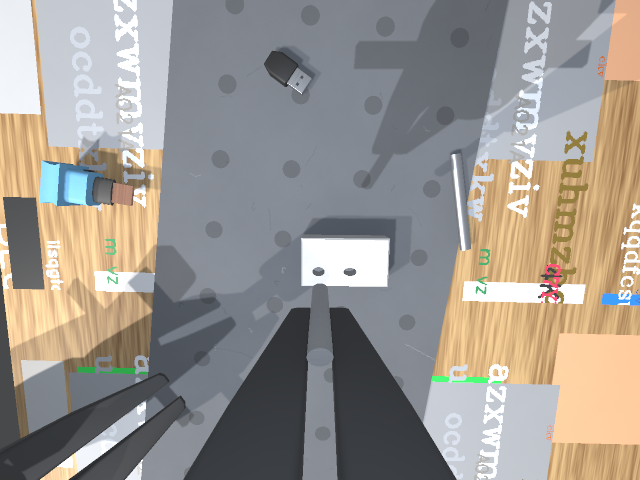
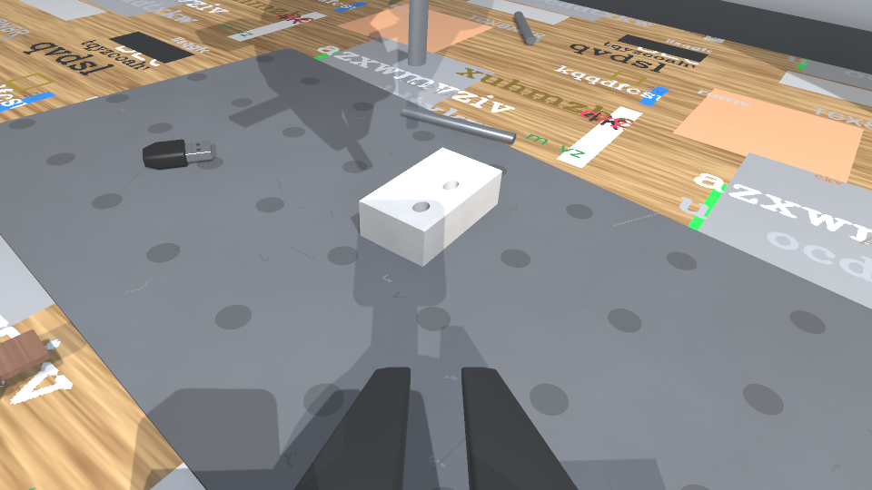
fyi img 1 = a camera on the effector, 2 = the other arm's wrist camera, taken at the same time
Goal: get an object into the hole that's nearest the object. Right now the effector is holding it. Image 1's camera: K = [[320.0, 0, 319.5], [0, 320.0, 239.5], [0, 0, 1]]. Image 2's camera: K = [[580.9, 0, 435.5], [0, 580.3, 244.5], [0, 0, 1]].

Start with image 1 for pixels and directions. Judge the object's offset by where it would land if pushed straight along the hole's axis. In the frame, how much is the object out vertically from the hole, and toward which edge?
5.4 mm, toward the top edge
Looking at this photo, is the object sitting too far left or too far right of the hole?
It's sitting too far right.
